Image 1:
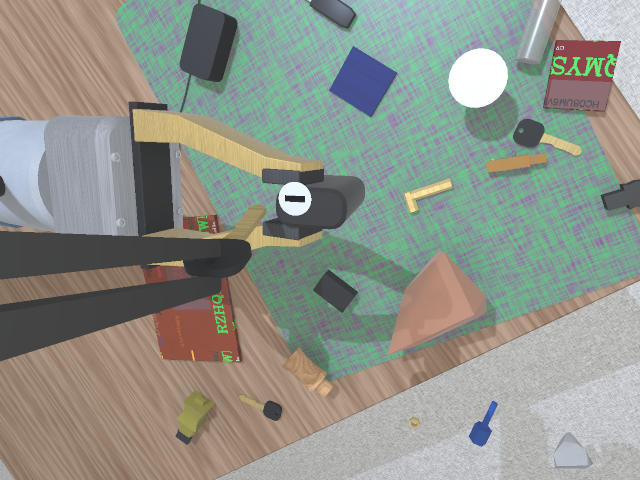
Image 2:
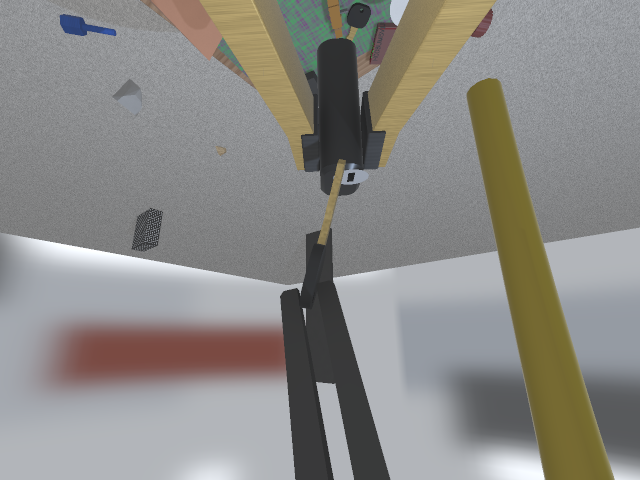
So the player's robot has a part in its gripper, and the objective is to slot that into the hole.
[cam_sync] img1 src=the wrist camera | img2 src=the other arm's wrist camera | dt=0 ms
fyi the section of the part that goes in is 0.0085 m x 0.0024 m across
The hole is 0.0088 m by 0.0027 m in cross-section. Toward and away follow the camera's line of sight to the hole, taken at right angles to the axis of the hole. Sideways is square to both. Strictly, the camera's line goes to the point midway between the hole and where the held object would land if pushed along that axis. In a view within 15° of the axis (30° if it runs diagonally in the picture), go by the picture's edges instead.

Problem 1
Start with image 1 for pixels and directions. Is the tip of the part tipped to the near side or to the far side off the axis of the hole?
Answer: Near side

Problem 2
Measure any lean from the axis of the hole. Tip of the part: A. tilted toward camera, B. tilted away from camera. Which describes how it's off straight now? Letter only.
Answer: A

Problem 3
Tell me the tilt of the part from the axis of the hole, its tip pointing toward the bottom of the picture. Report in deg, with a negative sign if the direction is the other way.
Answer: -14

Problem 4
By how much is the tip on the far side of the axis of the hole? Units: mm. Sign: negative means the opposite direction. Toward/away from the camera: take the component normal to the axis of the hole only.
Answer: 16.1

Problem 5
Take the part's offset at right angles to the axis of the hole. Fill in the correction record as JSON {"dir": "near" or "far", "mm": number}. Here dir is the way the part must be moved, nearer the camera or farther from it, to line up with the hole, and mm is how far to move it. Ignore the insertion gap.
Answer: {"dir": "near", "mm": 16.1}

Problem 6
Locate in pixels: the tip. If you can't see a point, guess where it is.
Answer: (259,207)

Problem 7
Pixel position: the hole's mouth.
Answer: (294,198)

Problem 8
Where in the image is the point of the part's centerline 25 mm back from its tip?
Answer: (237,233)

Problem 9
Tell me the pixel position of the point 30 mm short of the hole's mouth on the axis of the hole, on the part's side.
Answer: (272,210)

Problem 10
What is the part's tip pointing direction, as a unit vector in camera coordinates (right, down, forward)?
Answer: [0.23, -0.47, 0.85]

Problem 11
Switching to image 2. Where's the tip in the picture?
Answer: (342,161)

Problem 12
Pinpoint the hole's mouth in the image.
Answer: (350,177)

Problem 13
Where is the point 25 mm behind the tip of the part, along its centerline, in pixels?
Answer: (326,226)

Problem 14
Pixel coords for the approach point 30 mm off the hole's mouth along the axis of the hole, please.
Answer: (354,248)

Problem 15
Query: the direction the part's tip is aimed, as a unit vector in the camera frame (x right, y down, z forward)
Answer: [0.25, -0.95, 0.19]

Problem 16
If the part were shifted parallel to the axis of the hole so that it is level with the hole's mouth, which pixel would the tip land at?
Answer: (342,159)

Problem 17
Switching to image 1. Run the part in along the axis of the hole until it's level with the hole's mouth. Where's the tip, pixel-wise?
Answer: (260,206)

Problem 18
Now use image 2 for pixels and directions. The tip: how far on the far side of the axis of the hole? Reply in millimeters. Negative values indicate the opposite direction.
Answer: -16.1

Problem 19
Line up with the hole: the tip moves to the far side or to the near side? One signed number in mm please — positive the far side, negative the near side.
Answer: 16.1
